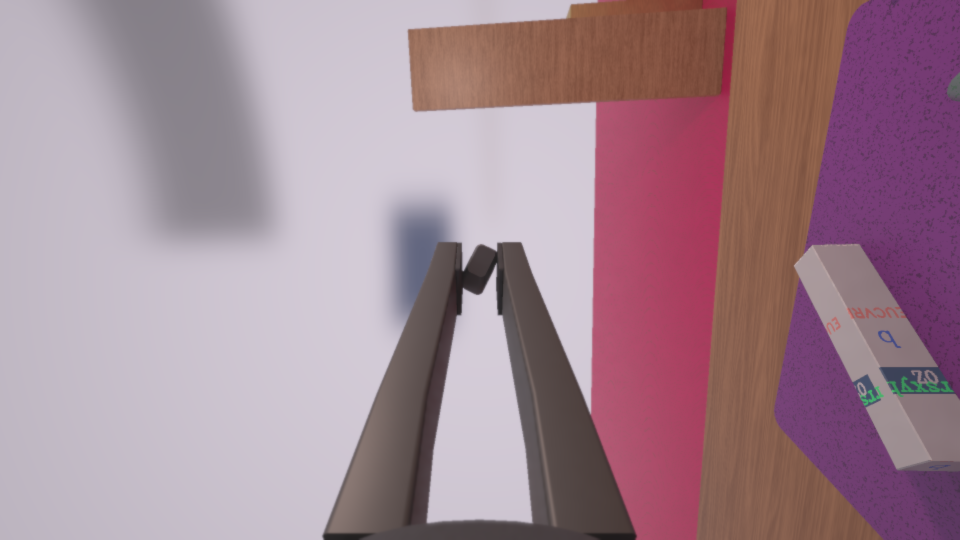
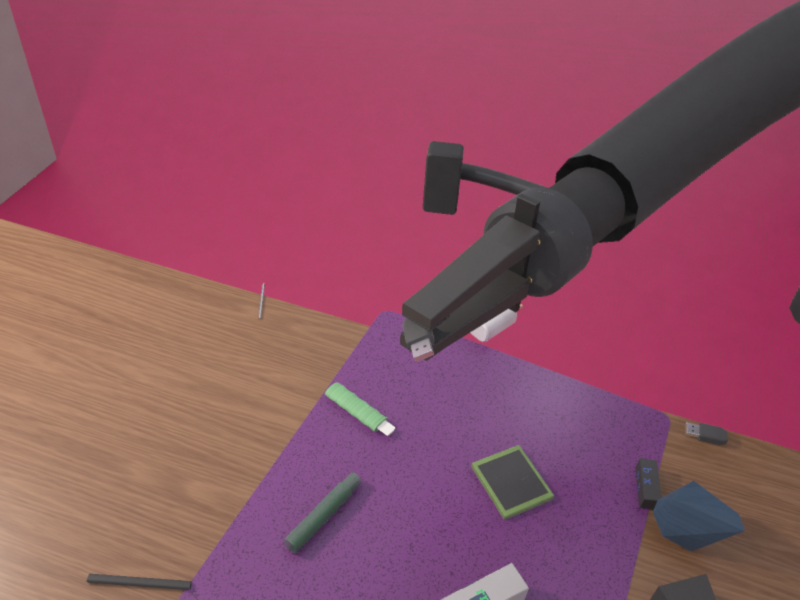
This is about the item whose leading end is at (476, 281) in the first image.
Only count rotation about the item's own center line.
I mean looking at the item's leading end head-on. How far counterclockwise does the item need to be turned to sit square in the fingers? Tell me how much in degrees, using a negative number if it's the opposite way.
-26

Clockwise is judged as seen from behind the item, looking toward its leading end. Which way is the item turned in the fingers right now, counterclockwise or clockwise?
Clockwise

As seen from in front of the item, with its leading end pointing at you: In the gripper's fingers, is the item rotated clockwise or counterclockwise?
Counterclockwise

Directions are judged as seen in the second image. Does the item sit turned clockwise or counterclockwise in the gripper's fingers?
Counterclockwise
